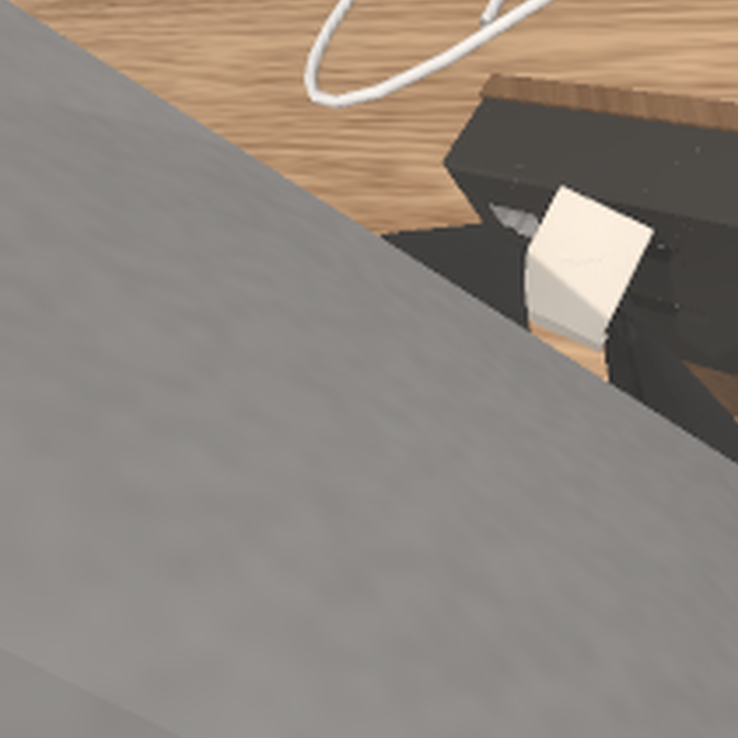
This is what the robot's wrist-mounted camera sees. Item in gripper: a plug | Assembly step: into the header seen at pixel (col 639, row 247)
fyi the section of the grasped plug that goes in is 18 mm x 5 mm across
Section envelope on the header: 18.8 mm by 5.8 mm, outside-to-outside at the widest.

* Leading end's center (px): (606, 212)
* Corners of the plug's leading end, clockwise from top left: (561, 184), (654, 229), (649, 239), (558, 196)
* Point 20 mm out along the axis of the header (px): (591, 334)
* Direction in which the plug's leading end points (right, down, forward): [0.44, -0.88, 0.20]
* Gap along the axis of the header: 3.8 mm
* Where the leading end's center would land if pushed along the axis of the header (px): (615, 195)
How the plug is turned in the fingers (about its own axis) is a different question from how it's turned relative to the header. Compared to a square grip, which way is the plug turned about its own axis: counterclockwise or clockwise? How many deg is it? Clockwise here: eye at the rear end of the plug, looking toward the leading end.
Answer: 14 degrees counterclockwise
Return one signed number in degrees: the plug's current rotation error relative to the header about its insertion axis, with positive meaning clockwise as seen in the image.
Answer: 30
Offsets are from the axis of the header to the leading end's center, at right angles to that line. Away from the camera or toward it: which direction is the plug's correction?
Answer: Away from the camera.
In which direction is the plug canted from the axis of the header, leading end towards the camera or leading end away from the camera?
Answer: Towards
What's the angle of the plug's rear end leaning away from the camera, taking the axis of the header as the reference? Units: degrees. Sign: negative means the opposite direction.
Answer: 4
